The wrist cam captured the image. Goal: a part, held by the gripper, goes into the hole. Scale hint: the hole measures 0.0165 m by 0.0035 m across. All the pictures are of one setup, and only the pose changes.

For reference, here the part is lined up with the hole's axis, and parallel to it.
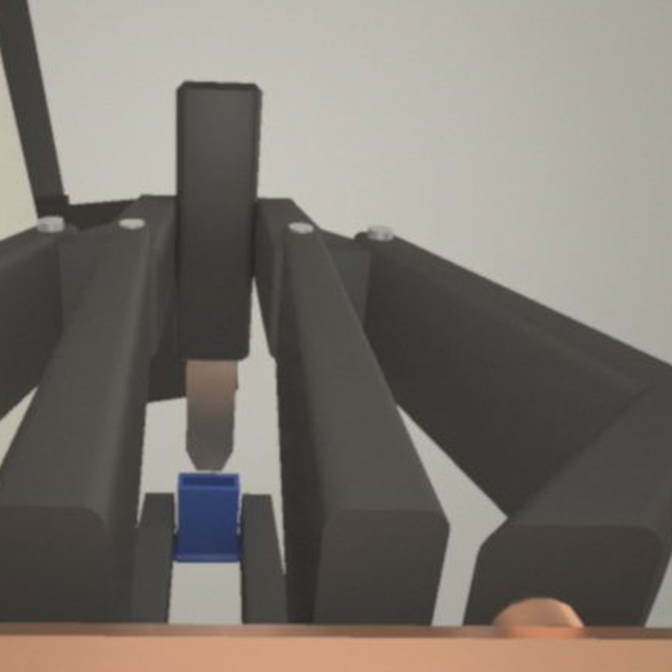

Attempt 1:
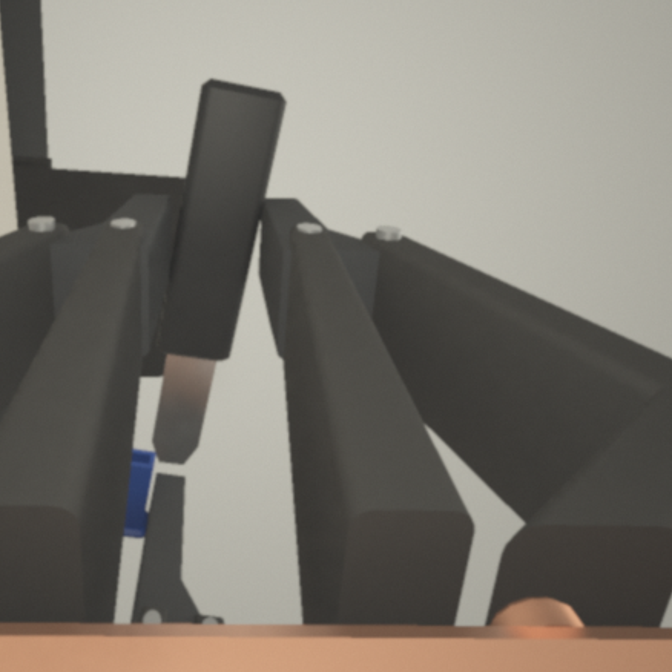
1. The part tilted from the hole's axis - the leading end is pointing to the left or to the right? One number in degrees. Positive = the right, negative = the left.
0
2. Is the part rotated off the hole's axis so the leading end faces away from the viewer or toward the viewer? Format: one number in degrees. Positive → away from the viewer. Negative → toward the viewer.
0
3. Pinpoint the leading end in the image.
x=171, y=462

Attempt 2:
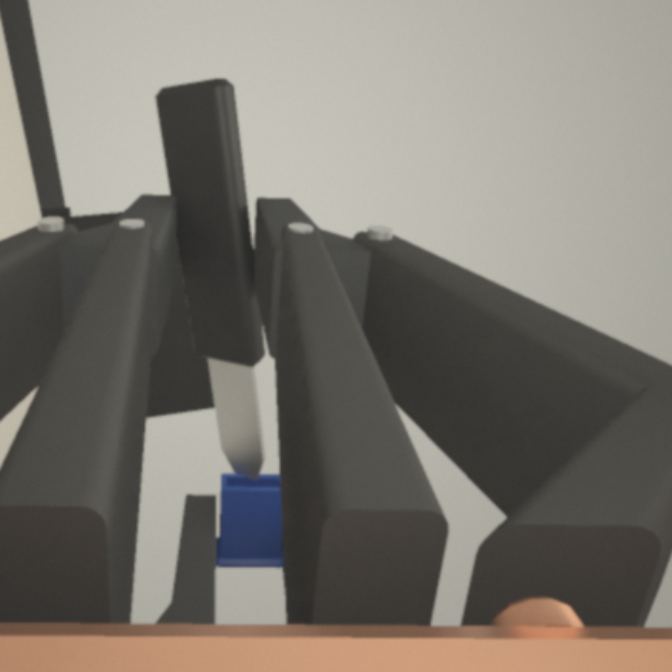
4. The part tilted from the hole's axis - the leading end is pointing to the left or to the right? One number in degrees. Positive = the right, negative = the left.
9
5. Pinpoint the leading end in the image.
x=245, y=475

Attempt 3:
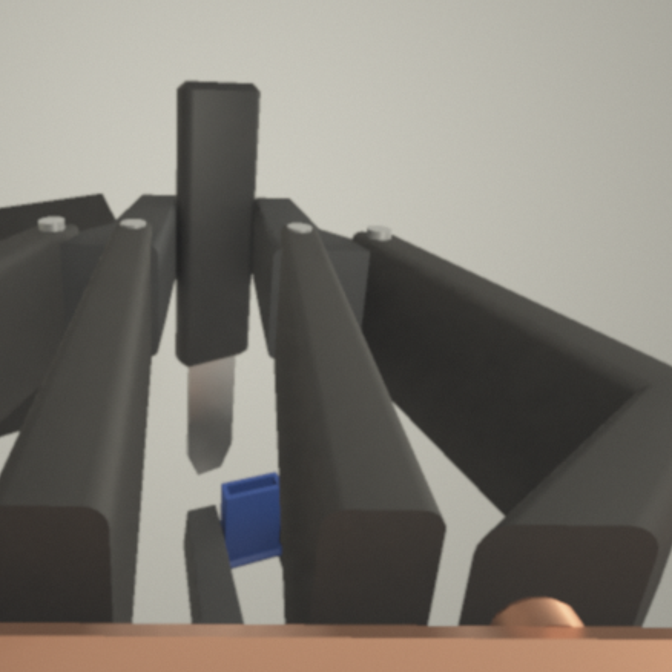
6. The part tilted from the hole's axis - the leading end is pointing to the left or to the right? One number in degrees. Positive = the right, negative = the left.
0
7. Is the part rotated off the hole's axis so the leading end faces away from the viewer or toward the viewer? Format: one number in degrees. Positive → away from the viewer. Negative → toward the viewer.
0
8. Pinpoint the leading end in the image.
x=209, y=470

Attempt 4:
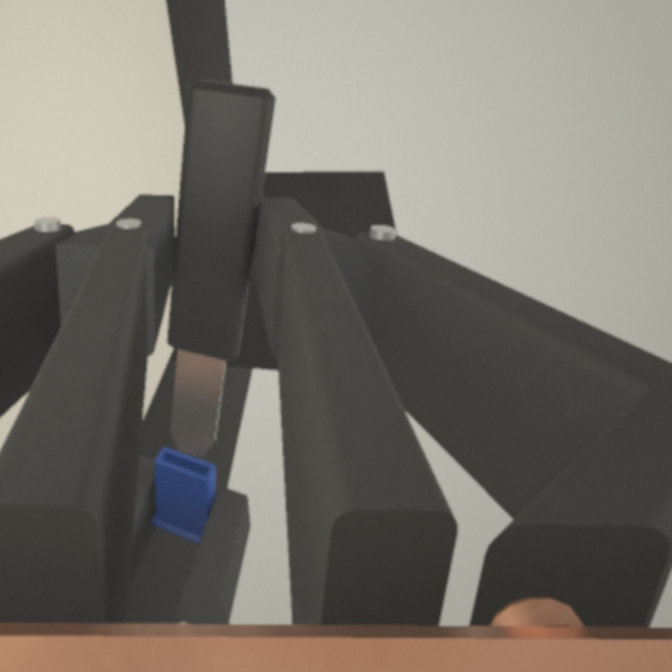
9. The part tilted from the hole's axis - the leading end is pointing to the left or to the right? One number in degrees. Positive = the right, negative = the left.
-5
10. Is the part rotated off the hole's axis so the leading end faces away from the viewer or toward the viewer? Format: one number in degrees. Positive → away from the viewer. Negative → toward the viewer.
1
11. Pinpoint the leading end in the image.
x=190, y=453

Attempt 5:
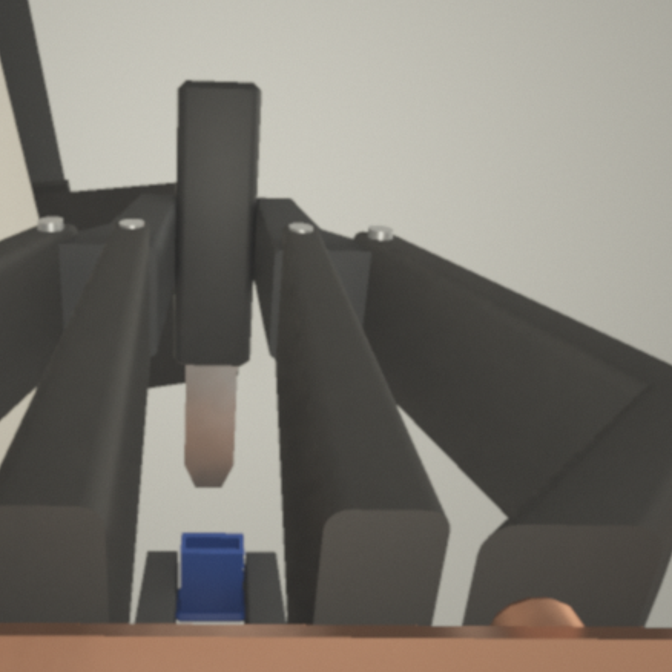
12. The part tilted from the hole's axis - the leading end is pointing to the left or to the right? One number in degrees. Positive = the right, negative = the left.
0
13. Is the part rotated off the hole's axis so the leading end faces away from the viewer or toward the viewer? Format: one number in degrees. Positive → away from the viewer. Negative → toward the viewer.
-7
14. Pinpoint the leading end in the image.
x=208, y=486
